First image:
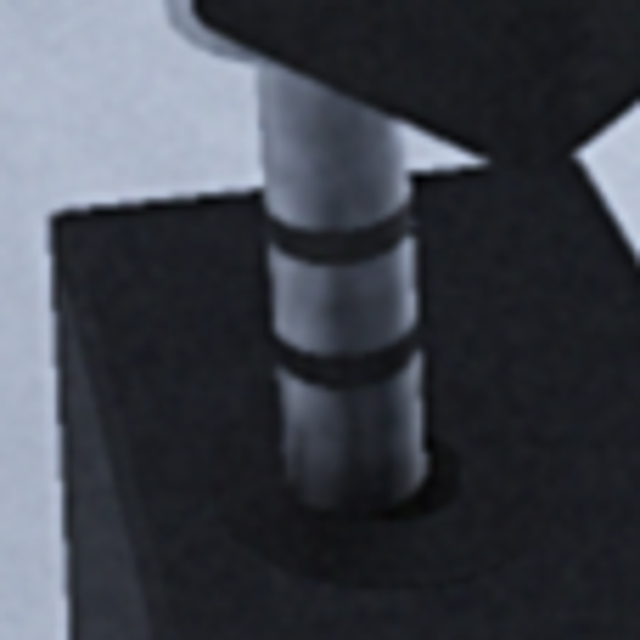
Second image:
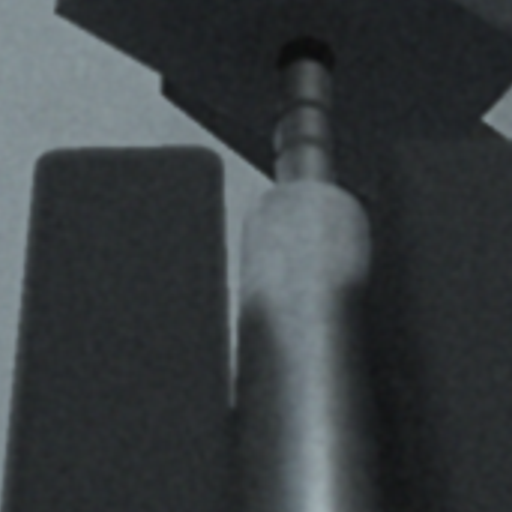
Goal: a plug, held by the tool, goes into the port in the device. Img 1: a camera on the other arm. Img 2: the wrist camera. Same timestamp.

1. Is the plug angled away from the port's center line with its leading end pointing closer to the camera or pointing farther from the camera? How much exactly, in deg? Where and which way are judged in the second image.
closer, 1.7 deg
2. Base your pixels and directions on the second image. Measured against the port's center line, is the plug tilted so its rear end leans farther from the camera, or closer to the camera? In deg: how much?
farther, 1.7 deg
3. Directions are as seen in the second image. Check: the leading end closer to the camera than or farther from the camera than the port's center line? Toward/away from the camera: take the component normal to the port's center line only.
farther
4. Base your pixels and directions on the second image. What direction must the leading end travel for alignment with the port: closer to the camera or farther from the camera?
closer
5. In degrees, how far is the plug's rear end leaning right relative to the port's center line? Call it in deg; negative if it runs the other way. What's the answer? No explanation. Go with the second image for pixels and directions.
-3.2
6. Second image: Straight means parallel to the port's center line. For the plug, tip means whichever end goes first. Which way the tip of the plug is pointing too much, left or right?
It points too much to the right.
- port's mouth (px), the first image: (387, 475)
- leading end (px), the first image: (356, 488)
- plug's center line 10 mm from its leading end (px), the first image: (333, 145)
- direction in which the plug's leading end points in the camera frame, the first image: [0.04, 0.89, 0.46]
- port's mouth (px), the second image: (305, 60)
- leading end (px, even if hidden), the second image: (304, 77)
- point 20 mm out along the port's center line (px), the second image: (325, 280)
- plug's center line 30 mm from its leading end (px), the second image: (305, 469)
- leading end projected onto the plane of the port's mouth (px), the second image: (304, 75)
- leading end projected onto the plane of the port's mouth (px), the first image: (356, 496)
